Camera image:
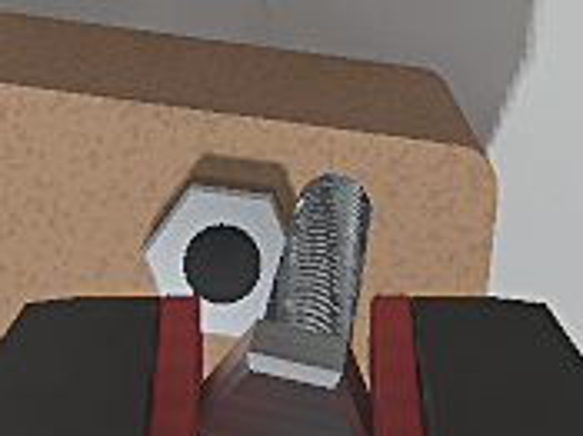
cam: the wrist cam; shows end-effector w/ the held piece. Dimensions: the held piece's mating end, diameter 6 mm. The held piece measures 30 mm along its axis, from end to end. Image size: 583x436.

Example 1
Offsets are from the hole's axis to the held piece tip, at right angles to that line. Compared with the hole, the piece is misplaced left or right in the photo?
Right
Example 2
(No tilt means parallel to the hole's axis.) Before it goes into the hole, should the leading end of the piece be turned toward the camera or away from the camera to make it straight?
away
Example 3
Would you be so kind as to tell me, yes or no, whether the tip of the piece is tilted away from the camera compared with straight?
No
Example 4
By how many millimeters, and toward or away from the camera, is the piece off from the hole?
7.4 mm toward the camera.
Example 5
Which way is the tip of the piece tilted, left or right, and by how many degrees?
Right, 7.8 degrees
